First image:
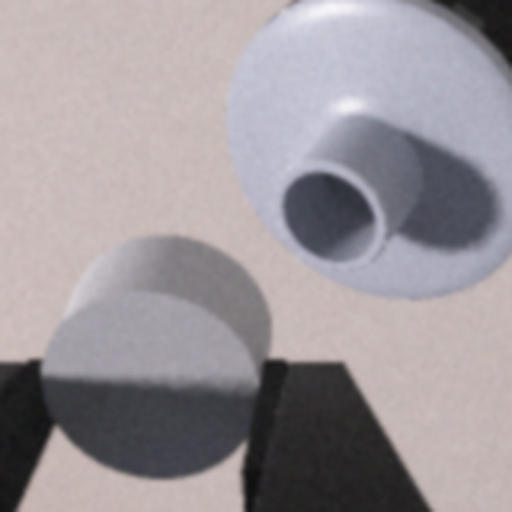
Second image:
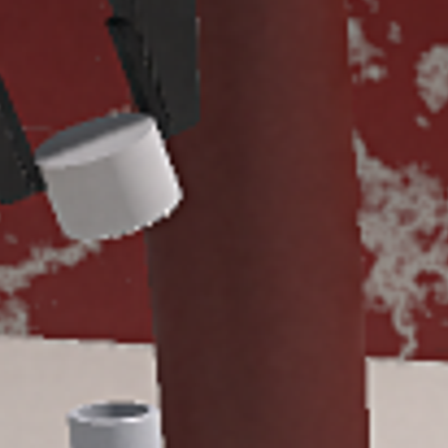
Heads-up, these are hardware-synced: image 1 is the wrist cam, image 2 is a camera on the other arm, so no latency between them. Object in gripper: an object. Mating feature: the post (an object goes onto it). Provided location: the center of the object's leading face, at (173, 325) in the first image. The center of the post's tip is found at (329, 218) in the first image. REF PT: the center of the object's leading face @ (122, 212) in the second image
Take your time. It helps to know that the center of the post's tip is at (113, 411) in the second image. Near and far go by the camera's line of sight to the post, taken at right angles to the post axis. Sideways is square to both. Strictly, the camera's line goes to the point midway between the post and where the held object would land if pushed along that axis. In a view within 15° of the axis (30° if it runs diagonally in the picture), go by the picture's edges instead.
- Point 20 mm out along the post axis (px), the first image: (261, 303)
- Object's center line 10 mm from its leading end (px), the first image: (156, 374)
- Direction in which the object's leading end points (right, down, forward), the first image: [0.00, -0.52, 0.86]
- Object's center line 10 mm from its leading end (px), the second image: (100, 156)
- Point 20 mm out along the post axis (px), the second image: (103, 296)
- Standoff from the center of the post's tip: 34.7 mm
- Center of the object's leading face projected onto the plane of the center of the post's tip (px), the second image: (138, 416)
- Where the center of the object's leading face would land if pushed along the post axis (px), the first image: (307, 171)
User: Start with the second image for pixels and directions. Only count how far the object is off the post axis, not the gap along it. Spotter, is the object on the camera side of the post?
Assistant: Yes
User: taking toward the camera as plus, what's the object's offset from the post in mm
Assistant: +5.0 mm
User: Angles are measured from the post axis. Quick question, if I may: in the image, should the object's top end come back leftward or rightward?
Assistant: It should come back 16° rightward.
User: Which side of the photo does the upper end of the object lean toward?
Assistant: The left.
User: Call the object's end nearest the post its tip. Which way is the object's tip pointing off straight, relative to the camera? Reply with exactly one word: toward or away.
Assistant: away
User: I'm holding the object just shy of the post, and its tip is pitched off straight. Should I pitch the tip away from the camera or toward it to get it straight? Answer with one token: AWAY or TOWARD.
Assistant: TOWARD
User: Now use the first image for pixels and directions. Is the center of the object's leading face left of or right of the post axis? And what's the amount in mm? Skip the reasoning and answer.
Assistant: Left, 5.6 mm
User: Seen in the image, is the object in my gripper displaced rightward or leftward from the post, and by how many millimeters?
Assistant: Leftward, 5.6 mm
